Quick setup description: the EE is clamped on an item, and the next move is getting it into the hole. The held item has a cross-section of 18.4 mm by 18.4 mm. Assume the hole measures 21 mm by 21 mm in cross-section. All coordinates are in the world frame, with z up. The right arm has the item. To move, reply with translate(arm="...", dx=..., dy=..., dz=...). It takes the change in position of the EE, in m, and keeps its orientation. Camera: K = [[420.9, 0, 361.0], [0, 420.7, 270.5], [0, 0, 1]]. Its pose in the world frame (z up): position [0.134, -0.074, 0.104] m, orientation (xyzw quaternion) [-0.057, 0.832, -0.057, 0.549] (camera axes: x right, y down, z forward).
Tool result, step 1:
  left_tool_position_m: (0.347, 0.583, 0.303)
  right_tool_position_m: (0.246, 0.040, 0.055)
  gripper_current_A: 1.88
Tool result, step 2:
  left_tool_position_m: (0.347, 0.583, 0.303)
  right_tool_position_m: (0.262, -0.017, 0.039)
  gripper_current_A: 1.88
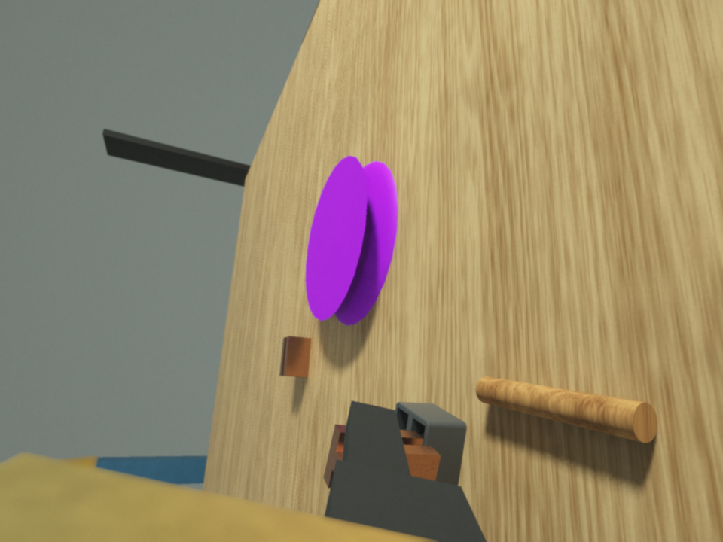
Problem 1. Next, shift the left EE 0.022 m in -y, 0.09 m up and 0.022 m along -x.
translate(arm="left", dx=-0.022, dy=-0.022, dz=0.090)
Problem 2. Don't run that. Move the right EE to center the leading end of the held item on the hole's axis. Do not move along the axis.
translate(arm="right", dx=0.016, dy=-0.002, dz=0.000)
